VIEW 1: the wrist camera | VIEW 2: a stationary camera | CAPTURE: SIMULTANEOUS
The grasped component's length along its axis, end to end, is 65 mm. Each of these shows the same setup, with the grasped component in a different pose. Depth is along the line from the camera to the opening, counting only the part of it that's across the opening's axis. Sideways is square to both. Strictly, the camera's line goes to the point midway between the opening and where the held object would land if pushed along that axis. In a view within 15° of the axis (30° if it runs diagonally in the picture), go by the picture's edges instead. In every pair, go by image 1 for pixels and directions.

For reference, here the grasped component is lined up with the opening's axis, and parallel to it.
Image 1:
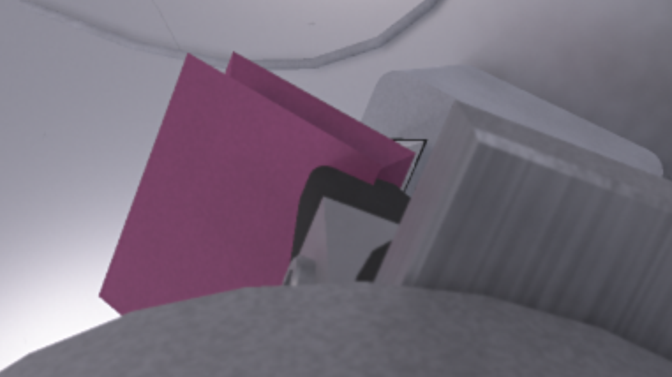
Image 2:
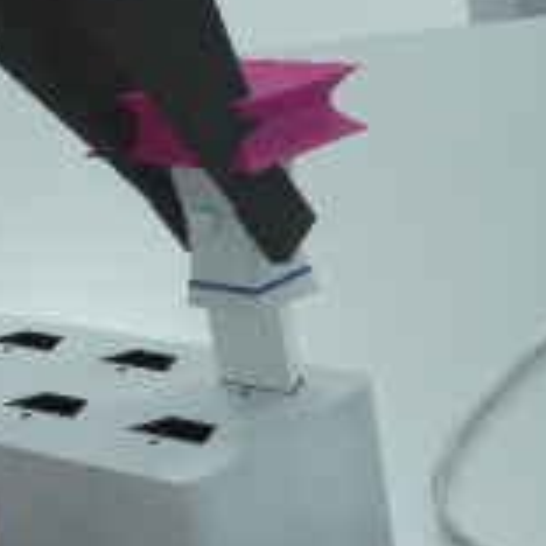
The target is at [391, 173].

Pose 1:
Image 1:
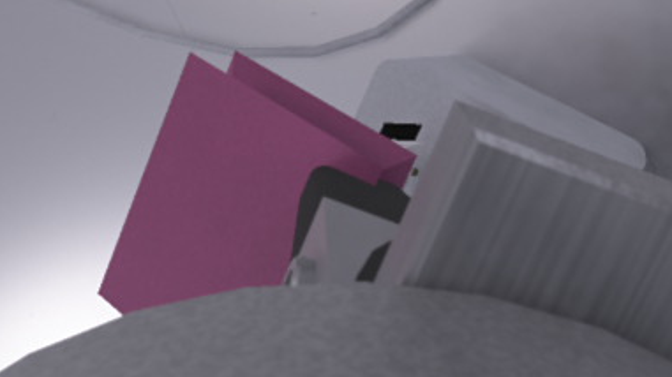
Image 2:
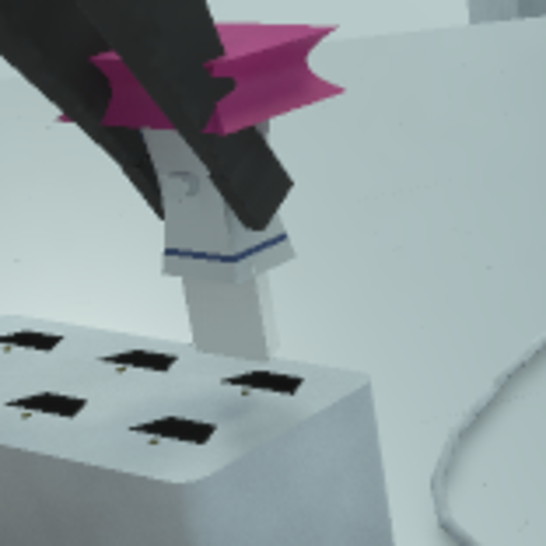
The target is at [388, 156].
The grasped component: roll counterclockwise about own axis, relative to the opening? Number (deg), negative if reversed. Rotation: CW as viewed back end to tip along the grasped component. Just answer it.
0

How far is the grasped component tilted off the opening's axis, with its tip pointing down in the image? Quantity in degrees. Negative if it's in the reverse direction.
0

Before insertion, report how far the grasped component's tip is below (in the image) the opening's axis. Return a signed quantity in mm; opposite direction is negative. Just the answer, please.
4

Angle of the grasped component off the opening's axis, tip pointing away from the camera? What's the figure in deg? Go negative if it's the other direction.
0

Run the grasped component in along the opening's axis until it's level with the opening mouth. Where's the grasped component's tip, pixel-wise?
[406, 168]

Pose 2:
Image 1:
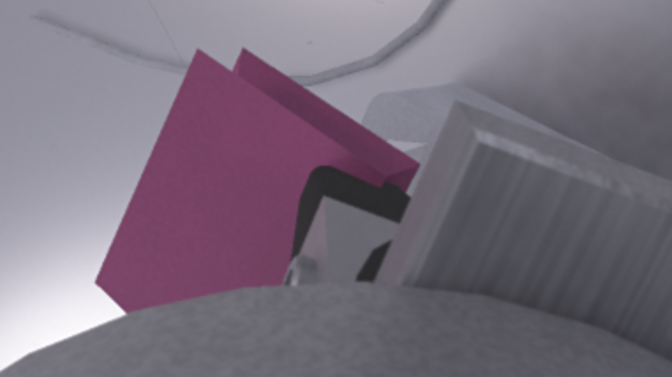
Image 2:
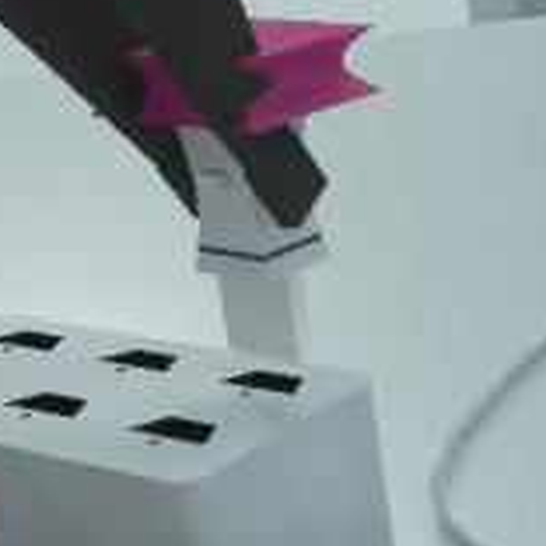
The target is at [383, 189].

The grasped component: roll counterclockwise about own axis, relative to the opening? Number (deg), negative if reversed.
-4

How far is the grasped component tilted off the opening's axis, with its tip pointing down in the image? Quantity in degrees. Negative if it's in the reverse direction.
0

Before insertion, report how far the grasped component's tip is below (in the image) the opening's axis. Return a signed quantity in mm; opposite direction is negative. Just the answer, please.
-2

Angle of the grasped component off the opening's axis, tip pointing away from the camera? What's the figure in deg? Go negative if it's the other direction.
0

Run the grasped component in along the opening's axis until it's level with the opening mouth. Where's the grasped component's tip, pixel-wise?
[408, 167]

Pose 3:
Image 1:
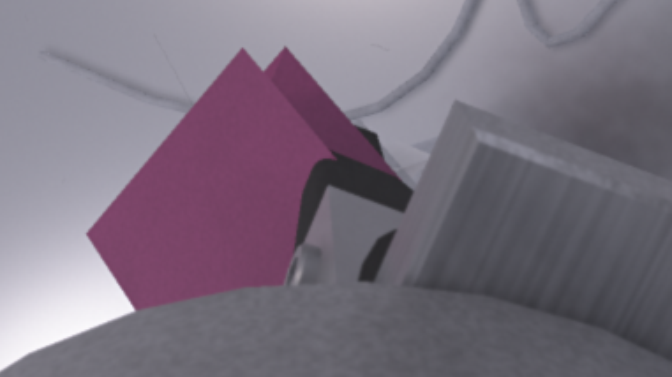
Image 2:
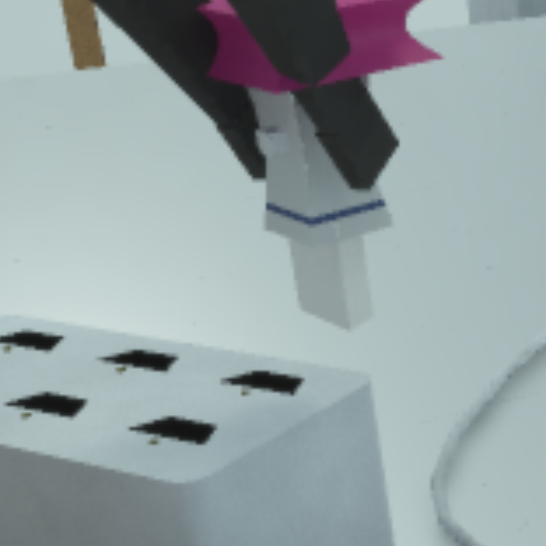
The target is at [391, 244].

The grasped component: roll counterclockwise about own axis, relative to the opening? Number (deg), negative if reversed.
-20

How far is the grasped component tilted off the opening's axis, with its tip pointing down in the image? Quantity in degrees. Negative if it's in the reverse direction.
0

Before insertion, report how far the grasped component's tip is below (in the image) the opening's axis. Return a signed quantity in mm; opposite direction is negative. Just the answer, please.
-14

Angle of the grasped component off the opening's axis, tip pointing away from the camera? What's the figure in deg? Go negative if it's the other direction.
0

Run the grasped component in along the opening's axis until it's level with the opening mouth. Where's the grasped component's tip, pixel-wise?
[419, 162]
